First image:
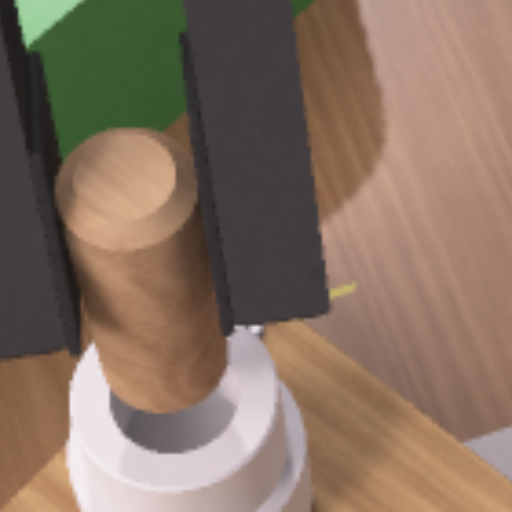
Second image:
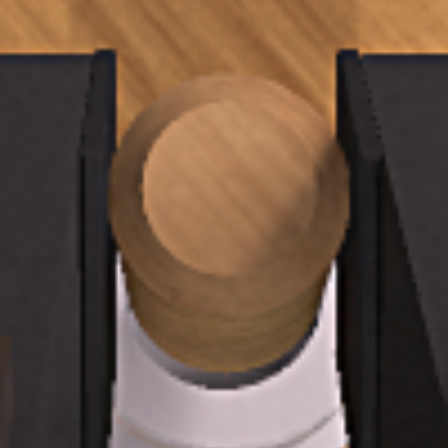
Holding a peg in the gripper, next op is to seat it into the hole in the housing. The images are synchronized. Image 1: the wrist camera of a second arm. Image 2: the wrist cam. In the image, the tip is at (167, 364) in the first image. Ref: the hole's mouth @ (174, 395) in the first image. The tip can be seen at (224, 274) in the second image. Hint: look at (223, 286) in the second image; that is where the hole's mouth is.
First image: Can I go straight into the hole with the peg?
Yes. It's lined up and straight, so slide it straight in.
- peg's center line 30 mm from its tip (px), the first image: (133, 218)
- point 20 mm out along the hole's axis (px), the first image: (153, 305)
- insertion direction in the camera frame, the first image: [0.02, 0.40, 0.92]
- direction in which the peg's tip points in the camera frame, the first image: [0.02, 0.40, 0.92]
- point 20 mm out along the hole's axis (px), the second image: (226, 248)
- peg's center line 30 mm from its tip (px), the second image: (228, 208)
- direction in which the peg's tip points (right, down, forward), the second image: [0.00, 0.30, 0.95]
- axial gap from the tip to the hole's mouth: 7.1 mm
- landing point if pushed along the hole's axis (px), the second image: (223, 286)
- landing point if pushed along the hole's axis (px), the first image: (174, 395)
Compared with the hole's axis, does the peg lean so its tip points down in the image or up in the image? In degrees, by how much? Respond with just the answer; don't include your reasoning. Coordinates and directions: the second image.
0.0 deg
